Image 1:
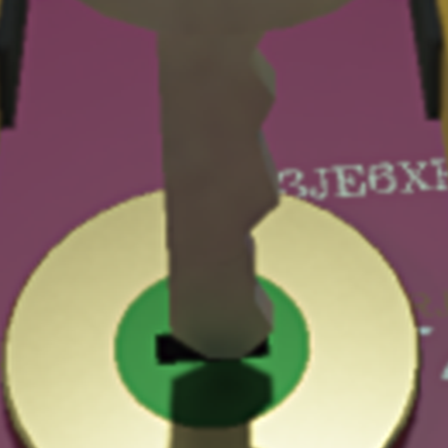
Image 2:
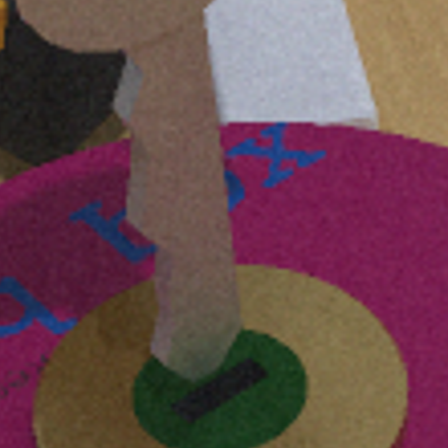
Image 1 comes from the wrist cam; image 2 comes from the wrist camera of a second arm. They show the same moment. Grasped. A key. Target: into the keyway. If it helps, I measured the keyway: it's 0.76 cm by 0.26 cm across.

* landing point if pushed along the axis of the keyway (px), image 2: x=200, y=386
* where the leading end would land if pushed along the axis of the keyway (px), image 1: x=225, y=362
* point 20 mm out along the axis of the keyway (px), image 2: x=193, y=191
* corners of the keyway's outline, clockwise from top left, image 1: x=154, y=334, x=267, y=325, x=270, y=357, x=156, y=366
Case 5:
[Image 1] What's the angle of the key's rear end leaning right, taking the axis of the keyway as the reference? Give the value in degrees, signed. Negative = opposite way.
0.0
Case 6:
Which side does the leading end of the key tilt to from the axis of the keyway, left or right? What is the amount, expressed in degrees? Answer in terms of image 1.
0.0°
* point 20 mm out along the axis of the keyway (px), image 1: x=207, y=158
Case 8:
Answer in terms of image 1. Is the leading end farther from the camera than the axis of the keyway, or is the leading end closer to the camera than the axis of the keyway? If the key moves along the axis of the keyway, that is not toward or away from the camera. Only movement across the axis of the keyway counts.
closer
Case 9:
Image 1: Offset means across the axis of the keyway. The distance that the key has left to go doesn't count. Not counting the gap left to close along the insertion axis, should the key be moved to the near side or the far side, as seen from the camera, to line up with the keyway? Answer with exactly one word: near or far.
far
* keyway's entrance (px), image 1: x=212, y=345
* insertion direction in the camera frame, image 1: [-0.05, 0.67, 0.74]
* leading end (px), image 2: x=197, y=367
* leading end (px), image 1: x=225, y=345
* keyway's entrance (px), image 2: x=220, y=390
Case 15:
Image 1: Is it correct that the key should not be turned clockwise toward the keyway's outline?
Yes
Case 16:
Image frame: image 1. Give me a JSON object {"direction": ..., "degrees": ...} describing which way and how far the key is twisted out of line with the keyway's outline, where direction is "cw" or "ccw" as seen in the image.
{"direction": "cw", "degrees": 3.5}
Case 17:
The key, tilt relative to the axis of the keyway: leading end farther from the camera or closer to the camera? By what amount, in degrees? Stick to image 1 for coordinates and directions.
0.0°
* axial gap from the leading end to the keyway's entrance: 0.0020 m
